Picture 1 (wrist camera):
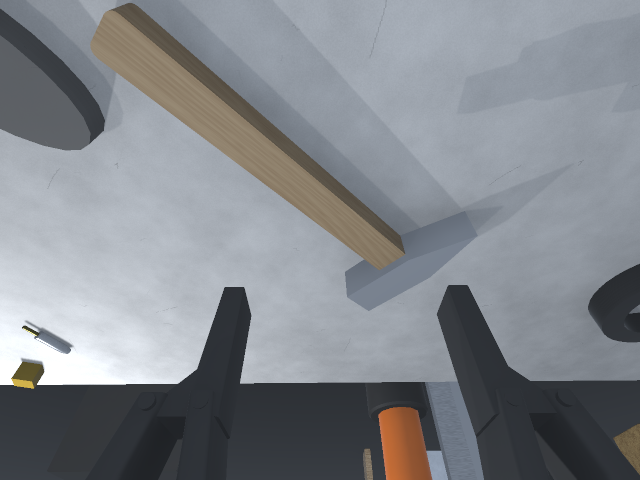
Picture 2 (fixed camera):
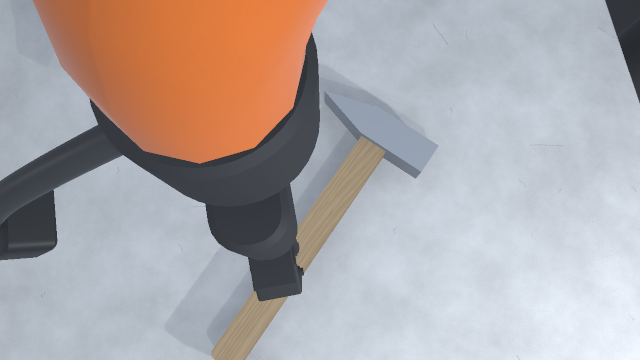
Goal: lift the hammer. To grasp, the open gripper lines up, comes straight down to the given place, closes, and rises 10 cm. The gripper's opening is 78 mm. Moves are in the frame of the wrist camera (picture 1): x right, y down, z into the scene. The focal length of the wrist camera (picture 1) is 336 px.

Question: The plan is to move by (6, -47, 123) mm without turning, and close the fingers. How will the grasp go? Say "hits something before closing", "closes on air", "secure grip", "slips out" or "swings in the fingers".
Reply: swings in the fingers

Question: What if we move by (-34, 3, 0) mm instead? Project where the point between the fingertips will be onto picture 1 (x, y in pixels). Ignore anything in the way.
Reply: (260, 308)

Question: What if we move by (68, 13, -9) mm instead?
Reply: (527, 341)
